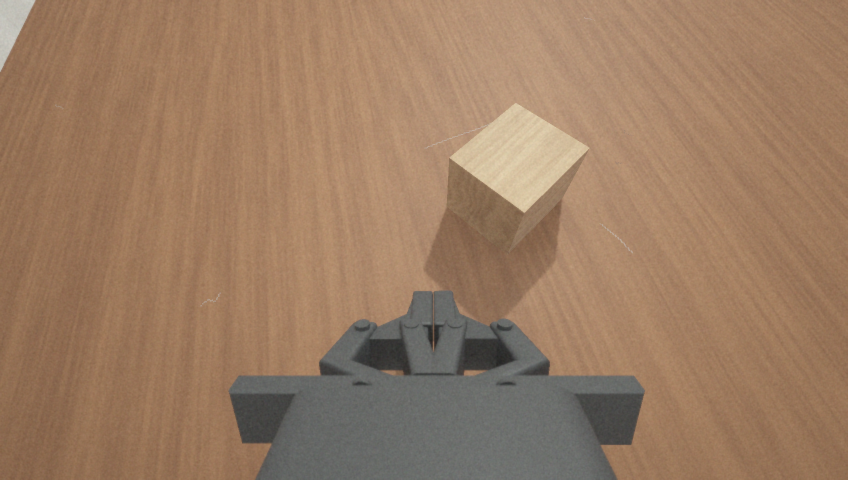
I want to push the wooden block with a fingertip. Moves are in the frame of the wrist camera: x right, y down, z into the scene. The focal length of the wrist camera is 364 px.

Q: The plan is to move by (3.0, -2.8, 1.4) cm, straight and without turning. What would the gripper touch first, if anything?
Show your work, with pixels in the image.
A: Path of the gripper's tip: (433, 307) to (505, 233)
Height above the table: 1.4 cm to 1.4 cm
After 3.6 cm, a finger hits the wooden block at (517, 231).
Answer: The wooden block
